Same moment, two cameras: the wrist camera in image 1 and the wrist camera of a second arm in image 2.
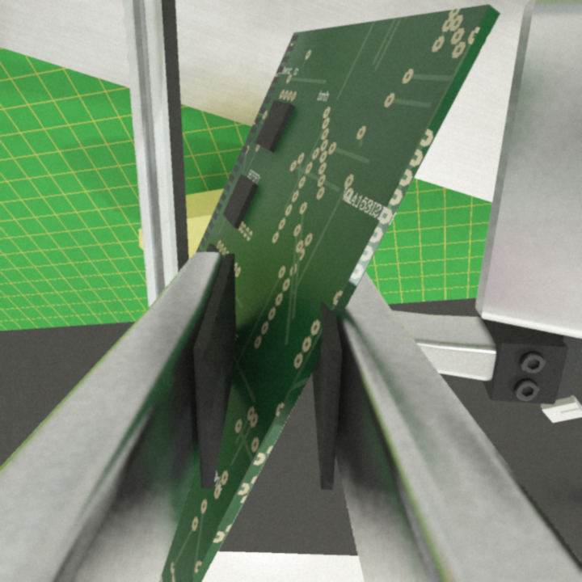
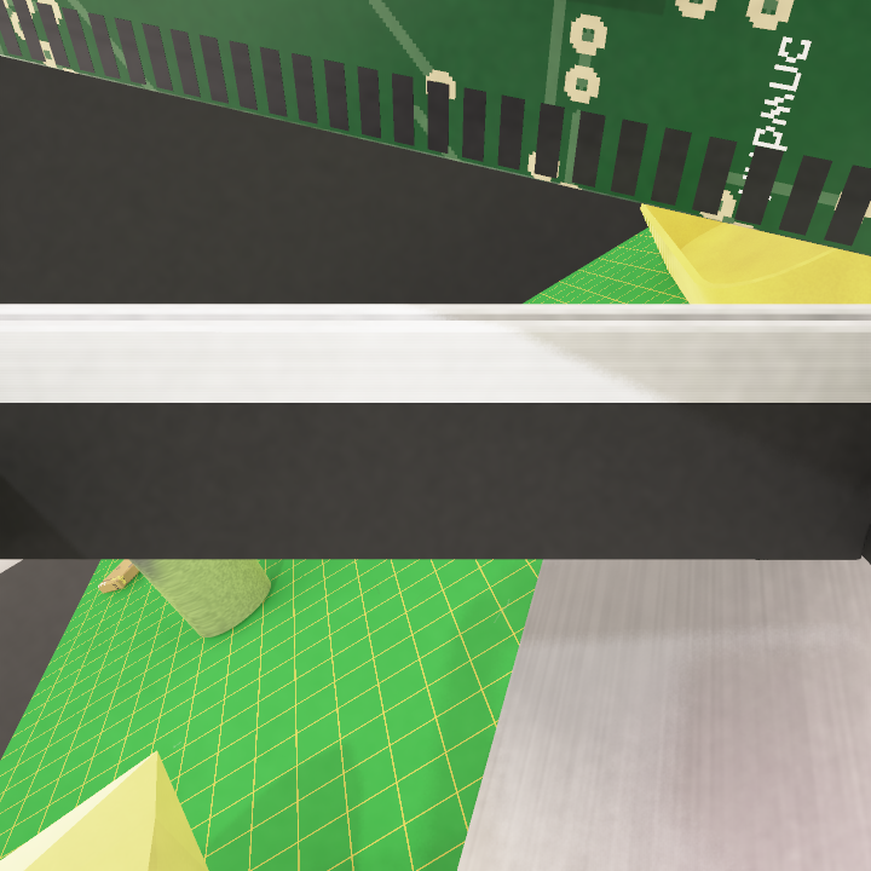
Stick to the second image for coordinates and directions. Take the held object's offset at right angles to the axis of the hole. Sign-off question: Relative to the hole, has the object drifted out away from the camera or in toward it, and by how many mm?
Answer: In toward the camera, 13.7 mm
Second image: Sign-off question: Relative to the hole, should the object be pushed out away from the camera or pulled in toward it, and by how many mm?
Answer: Out away from the camera, 13.7 mm
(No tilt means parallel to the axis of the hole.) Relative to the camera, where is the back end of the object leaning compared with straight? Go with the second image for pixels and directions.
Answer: Toward the camera
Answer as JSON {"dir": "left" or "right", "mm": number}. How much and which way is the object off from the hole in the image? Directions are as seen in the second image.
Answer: {"dir": "left", "mm": 15.7}
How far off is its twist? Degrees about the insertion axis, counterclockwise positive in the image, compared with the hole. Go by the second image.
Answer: -26
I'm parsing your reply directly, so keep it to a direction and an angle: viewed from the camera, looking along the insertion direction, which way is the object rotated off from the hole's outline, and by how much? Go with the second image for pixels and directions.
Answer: clockwise 26°
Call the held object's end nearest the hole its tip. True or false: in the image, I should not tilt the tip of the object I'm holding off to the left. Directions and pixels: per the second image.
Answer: False
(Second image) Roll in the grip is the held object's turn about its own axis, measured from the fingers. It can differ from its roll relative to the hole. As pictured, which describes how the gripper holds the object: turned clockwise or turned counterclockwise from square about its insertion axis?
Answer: It's held turned clockwise from square.
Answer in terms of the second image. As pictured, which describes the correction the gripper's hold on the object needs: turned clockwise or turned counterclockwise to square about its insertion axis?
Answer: It needs to be turned counterclockwise.
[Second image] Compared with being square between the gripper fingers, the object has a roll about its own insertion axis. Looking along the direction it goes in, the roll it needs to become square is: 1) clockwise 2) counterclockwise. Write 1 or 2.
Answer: 2
